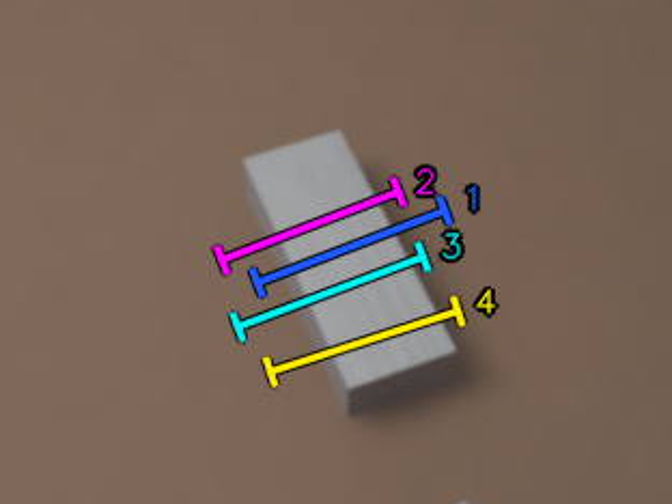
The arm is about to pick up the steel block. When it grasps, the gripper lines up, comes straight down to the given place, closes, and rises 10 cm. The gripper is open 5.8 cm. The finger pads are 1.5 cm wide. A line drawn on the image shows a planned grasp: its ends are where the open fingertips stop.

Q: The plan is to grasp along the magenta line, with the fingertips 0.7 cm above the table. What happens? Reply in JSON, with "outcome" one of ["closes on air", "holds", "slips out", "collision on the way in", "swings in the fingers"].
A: {"outcome": "holds"}
